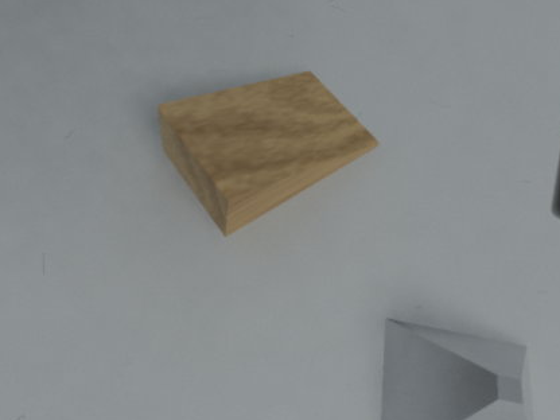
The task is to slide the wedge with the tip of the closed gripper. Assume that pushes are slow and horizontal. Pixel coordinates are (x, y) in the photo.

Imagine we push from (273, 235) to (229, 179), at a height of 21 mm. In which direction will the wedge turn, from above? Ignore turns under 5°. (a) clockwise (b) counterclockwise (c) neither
a
